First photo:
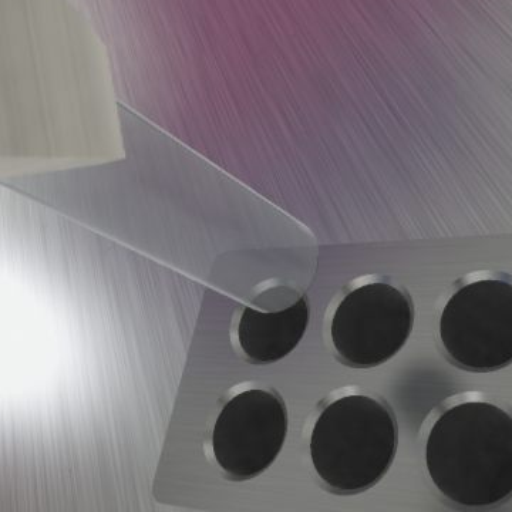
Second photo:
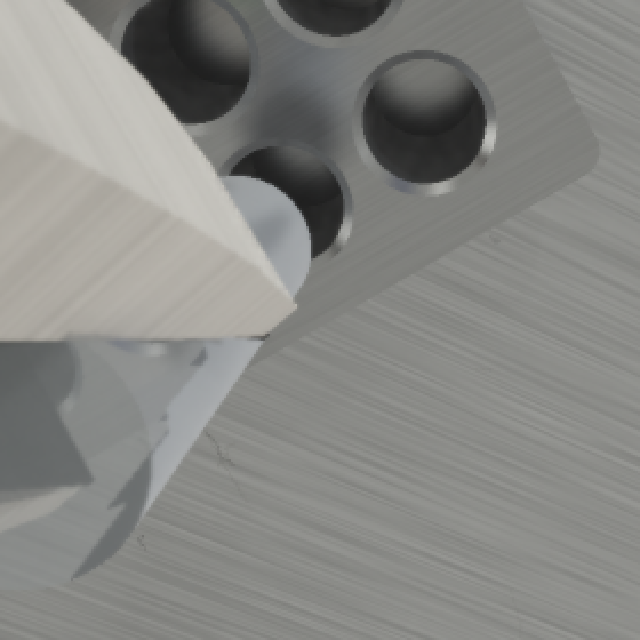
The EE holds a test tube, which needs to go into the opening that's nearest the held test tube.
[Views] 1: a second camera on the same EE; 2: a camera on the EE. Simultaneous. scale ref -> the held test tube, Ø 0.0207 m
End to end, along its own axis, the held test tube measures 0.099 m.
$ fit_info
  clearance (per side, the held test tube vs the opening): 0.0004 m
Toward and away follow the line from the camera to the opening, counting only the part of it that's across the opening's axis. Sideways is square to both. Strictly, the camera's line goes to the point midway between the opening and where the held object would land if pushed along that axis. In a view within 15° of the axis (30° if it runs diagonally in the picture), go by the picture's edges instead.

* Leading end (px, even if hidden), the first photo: (279, 266)
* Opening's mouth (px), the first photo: (367, 319)
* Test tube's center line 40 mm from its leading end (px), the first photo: (153, 193)
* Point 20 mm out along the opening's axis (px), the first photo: (330, 285)
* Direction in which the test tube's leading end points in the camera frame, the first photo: [0.57, 0.41, 0.71]
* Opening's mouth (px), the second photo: (282, 209)
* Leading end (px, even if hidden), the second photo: (240, 247)
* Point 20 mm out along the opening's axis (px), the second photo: (269, 239)
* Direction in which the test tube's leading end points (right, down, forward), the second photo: [-0.03, -0.27, 0.96]
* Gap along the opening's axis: 40 mm
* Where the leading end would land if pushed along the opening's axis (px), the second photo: (270, 183)
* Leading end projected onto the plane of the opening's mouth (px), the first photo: (361, 338)
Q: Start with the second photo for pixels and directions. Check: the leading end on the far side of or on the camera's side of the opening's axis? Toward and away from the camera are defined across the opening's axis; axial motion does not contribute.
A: Camera's side
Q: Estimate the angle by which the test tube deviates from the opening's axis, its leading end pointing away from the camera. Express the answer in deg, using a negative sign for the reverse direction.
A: 6
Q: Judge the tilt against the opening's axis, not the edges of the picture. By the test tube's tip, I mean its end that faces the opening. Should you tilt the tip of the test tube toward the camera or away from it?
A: toward
